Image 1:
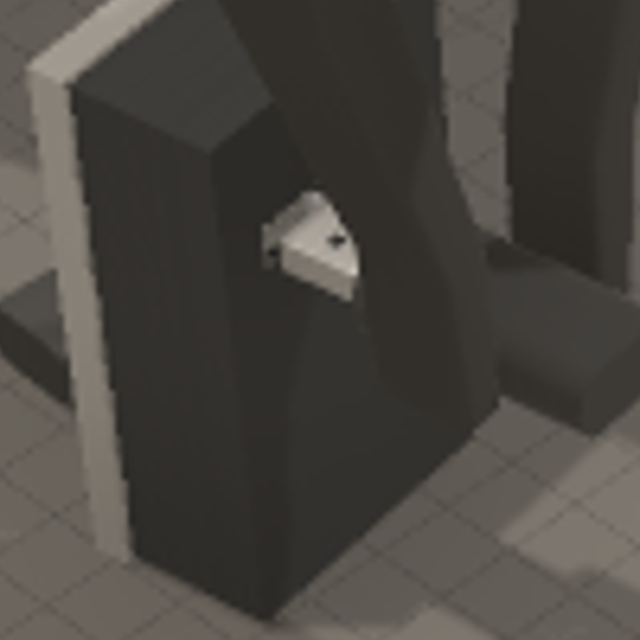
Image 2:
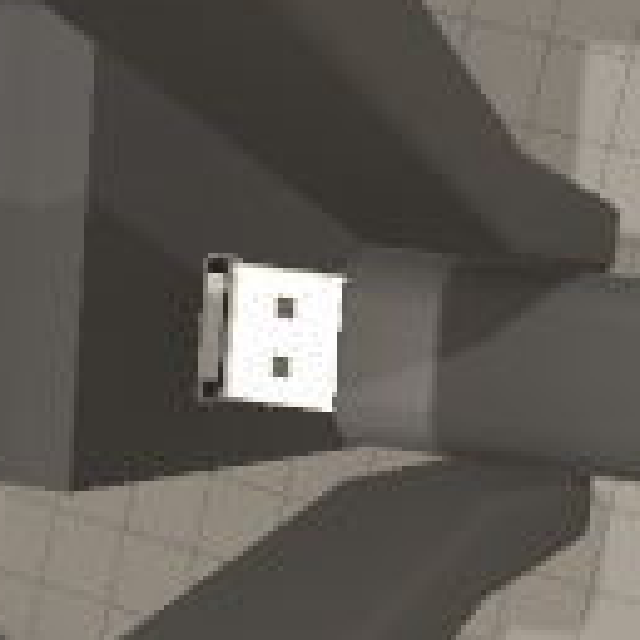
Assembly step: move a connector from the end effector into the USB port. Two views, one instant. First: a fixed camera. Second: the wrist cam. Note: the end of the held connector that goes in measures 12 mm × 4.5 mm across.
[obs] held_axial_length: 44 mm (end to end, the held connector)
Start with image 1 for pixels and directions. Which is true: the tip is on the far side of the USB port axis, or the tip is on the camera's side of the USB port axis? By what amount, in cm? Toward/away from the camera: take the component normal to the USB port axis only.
0.00 cm

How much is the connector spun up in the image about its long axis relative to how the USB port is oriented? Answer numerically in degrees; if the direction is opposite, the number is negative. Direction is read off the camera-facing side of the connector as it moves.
0

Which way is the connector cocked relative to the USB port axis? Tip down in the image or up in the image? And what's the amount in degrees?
0°

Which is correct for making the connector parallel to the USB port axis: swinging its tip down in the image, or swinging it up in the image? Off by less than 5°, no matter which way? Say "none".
none

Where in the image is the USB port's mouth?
[300, 218]

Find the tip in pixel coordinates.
[313, 225]

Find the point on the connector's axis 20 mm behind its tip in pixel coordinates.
[454, 293]

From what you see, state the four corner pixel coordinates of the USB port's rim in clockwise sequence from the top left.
[262, 231], [333, 172], [336, 205], [266, 265]

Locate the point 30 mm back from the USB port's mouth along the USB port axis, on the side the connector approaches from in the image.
[512, 320]

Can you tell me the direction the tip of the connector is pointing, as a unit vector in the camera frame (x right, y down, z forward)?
[-0.83, -0.41, 0.38]

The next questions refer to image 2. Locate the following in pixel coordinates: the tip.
[238, 330]

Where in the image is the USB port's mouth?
[219, 327]

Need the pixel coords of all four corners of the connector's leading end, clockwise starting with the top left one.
[229, 262], [257, 264], [248, 395], [219, 397]

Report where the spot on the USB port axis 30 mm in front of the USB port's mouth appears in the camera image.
[532, 366]

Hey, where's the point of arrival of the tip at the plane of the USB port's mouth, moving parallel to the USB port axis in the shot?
[219, 327]

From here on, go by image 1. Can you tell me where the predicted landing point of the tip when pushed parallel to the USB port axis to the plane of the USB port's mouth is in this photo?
[300, 218]
